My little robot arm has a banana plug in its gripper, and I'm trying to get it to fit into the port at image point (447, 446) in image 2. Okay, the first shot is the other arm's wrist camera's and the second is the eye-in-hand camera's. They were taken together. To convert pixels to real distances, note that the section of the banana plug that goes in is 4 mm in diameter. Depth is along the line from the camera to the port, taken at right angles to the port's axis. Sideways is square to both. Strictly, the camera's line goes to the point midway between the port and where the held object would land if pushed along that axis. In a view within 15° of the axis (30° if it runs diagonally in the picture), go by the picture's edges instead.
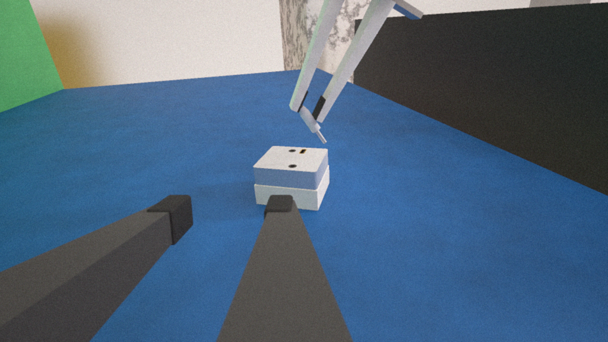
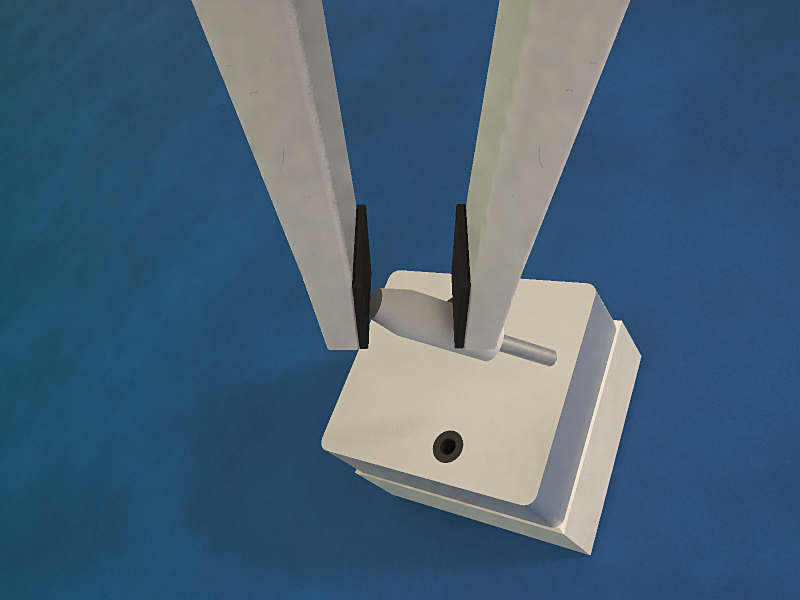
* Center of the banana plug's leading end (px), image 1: (325, 142)
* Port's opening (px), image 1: (292, 166)
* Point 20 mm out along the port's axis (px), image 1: (291, 148)
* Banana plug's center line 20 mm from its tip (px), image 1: (315, 128)
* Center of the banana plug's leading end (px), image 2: (553, 358)
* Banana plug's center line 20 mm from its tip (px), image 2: (483, 337)
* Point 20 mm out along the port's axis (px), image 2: (413, 419)
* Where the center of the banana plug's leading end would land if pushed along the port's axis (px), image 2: (579, 393)
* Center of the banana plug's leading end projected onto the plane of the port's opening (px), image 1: (325, 159)
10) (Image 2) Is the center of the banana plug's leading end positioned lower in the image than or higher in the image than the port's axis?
Higher
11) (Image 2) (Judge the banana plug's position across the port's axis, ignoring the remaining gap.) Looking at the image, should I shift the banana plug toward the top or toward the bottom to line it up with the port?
Shift it toward the bottom of the image.
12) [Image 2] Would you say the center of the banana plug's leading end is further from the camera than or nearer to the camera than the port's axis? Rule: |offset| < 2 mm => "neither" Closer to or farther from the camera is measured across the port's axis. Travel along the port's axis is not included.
Nearer
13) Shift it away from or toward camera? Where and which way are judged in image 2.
Away
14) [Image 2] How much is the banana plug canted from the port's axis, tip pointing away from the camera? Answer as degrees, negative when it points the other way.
-20
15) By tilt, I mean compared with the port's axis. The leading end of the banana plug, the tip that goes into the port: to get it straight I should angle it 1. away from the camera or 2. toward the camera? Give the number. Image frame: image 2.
1
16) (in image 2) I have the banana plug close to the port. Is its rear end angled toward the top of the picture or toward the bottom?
Bottom
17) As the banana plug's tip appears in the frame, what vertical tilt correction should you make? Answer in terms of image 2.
Tip tilted down
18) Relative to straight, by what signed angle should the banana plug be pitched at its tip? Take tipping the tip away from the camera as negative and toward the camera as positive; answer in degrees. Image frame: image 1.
+5°
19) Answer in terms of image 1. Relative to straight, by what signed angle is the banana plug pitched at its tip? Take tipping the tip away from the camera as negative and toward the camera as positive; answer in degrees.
-5°
